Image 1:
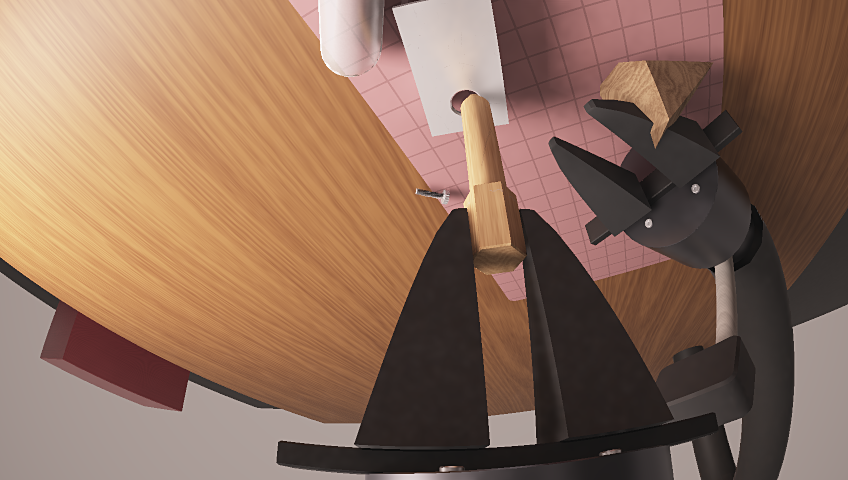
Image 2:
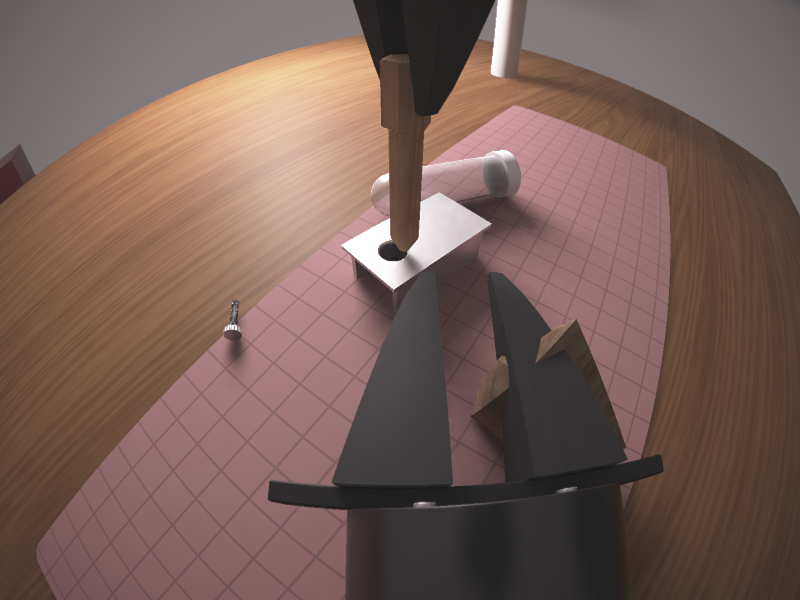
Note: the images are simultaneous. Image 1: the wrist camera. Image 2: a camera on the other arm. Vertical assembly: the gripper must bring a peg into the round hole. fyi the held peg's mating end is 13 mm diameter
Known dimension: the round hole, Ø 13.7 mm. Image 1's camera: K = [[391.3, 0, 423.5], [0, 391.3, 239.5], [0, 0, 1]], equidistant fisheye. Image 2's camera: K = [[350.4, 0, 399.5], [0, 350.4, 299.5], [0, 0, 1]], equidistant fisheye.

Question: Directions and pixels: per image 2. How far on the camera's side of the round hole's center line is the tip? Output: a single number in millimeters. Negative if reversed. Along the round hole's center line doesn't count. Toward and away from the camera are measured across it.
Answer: +1
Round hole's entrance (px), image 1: x=466, y=103
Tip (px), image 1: x=473, y=98
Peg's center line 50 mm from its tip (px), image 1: x=486, y=174
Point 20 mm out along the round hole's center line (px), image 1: x=469, y=129
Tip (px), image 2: x=404, y=247
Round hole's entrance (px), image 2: x=393, y=250
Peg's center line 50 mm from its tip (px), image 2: x=405, y=151
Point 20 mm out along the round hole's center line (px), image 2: x=393, y=217
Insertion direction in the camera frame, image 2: [0.00, 0.63, 0.78]
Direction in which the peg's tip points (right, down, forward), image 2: [0.00, 0.63, 0.78]
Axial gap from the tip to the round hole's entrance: 2 mm
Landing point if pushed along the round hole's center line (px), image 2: x=404, y=251
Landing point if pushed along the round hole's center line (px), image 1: x=473, y=95
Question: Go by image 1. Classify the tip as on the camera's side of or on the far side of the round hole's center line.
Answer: Camera's side
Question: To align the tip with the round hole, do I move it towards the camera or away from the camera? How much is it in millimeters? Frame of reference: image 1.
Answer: Away, 4 mm
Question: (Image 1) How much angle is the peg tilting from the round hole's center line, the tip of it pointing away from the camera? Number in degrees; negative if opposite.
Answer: 0
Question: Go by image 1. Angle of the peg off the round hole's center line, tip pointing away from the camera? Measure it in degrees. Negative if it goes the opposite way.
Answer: 0
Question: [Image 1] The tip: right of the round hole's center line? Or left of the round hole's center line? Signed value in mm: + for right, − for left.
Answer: +4
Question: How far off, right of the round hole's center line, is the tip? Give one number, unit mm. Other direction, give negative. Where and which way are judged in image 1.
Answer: +4
